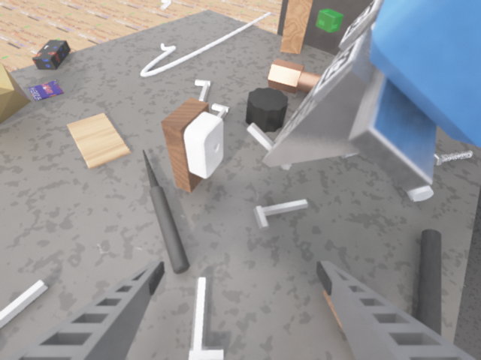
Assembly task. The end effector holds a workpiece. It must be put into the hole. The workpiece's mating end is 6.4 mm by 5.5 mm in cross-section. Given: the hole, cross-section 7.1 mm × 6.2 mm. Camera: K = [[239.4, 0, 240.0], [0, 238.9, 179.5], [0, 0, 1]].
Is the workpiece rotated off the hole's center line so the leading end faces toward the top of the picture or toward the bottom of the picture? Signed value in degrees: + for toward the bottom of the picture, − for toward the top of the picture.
-22

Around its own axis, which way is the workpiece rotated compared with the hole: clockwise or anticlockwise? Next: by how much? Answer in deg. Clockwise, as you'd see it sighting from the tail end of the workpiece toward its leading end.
Can't tell exactly from this view: probably between 25 deg clockwise and 17 deg anticlockwise. I'd look again from closer, or from another side.

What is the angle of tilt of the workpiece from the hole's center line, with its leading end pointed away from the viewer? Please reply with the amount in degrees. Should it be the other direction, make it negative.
-26

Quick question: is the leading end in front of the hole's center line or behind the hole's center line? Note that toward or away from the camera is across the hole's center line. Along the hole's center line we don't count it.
Behind

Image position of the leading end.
(249, 126)

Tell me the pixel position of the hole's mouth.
(216, 148)

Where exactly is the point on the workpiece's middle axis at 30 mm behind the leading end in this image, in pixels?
(284, 160)

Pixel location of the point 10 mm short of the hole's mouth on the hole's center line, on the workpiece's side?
(230, 154)

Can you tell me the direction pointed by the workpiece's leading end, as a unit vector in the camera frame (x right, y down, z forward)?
[-0.72, -0.64, -0.25]

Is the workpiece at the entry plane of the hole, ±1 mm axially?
No

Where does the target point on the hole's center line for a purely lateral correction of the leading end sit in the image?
(234, 156)

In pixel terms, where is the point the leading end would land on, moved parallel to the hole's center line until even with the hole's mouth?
(230, 119)

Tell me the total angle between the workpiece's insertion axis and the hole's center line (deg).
33 deg
